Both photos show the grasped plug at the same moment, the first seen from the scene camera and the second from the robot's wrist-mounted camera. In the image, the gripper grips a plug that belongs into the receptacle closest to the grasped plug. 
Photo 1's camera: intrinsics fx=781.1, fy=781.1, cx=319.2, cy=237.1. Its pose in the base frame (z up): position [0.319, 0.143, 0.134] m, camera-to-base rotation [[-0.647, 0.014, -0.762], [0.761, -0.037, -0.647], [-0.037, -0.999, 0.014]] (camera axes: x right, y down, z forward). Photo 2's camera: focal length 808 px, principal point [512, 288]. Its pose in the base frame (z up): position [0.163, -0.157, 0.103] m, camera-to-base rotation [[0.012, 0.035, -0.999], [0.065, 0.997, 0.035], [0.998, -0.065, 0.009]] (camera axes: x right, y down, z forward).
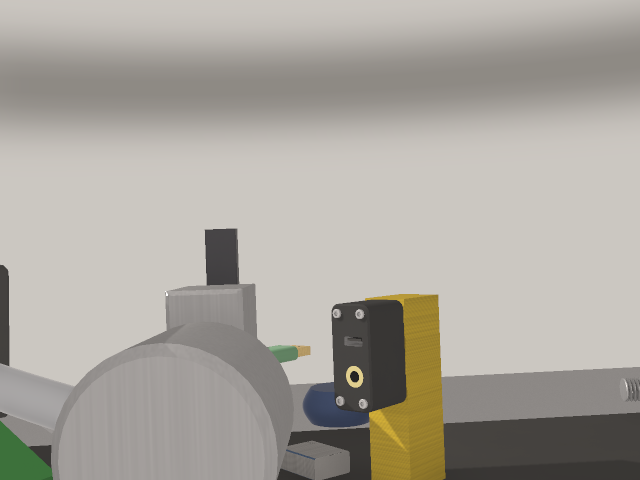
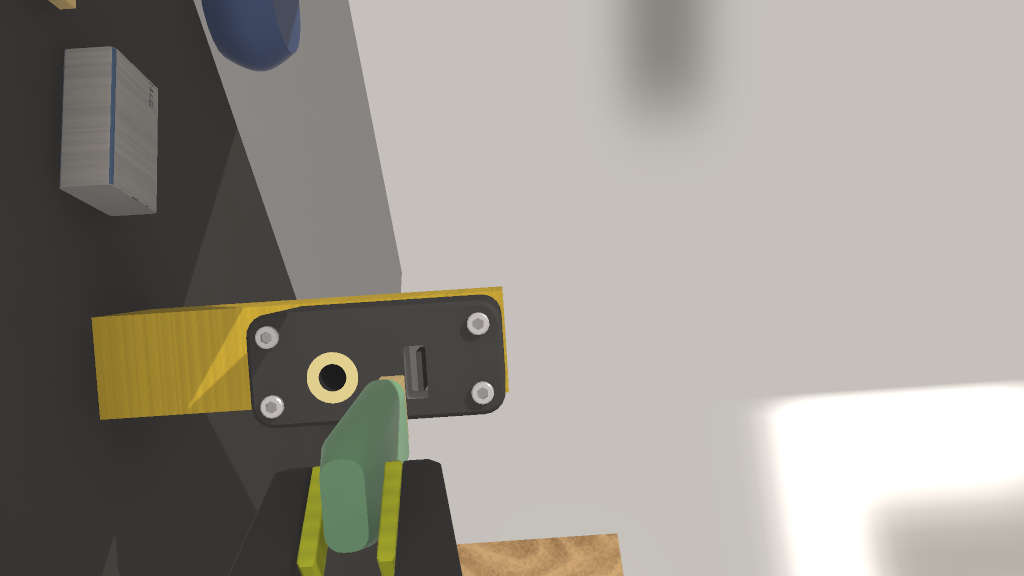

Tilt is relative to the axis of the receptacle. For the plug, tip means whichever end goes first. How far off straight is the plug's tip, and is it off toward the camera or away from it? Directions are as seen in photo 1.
3°, away from the camera
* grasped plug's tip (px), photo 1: [301, 349]
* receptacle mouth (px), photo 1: [353, 341]
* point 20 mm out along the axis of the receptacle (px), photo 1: [330, 345]
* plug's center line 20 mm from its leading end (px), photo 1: [276, 354]
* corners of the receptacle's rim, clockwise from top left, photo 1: [344, 336], [362, 337], [362, 346], [344, 345]
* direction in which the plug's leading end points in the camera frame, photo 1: [0.61, 0.00, 0.79]
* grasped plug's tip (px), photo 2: [394, 407]
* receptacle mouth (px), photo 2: [415, 372]
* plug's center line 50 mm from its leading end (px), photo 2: [346, 502]
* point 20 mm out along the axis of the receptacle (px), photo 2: [405, 385]
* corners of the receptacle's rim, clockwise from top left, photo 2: [403, 346], [424, 345], [428, 397], [406, 399]
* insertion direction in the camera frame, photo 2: [-0.01, -0.03, 1.00]
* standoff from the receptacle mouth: 44.4 mm
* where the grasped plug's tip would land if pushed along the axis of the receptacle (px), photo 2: [419, 373]
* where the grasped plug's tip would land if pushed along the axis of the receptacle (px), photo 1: [353, 340]

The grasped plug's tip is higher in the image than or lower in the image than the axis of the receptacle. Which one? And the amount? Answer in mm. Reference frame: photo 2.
lower, 0.4 mm
